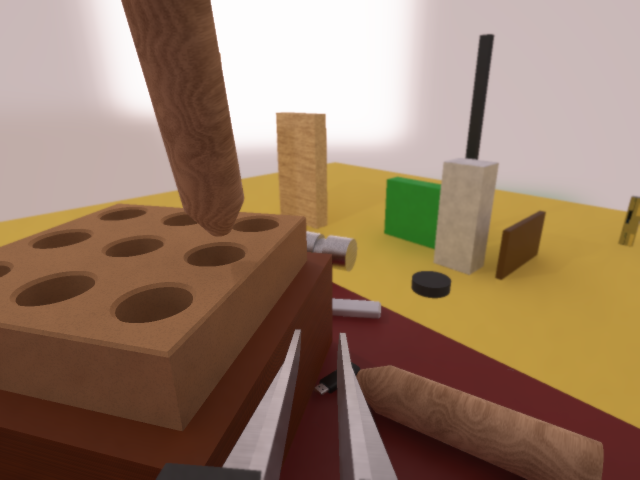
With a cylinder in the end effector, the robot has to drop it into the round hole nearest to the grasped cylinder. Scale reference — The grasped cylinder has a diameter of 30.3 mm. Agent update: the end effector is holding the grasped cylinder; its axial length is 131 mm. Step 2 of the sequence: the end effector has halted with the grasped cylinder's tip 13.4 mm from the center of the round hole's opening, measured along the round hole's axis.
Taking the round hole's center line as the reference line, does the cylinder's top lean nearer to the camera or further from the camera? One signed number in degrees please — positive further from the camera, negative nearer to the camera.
-19
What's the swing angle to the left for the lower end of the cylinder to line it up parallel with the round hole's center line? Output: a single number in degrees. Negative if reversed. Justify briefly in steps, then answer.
Lower end at (220, 229)
50 mm back along its center line: (200, 142)
If it were straight, that would be at (209, 132)
The difference has a component of 10.3 px to the left
At about 2.21 px/mm, that's 10.3 / 2.21 = 4.7 mm
Its top leans asin(4.7 / 50) = 5° that way, so its lower end points to the right
Answer: 5
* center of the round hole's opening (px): (216, 253)
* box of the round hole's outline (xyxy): [186, 243, 244, 265]
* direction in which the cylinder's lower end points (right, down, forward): [0.01, 0.76, 0.65]
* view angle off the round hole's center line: 68 degrees
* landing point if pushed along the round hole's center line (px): (223, 252)
